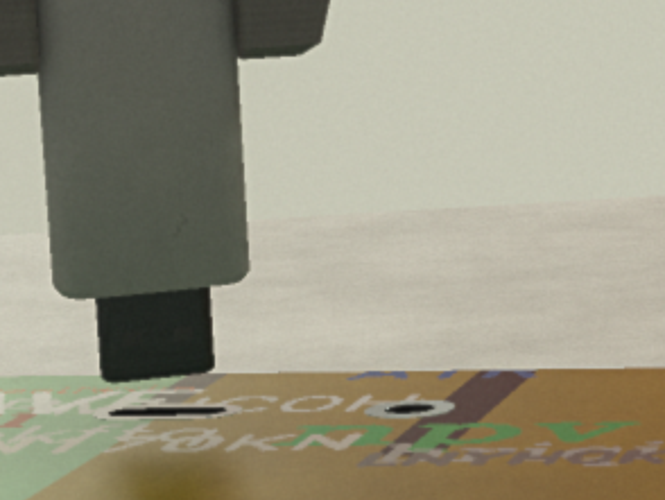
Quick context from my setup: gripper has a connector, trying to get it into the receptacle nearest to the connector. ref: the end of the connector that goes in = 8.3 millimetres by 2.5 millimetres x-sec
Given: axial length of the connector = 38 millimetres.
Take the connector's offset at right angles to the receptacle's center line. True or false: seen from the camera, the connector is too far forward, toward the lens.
True
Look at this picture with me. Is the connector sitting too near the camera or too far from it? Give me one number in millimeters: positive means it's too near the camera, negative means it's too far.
+1.7 mm
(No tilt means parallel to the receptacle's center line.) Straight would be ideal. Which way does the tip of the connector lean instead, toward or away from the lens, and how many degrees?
Away from the lens, 7°
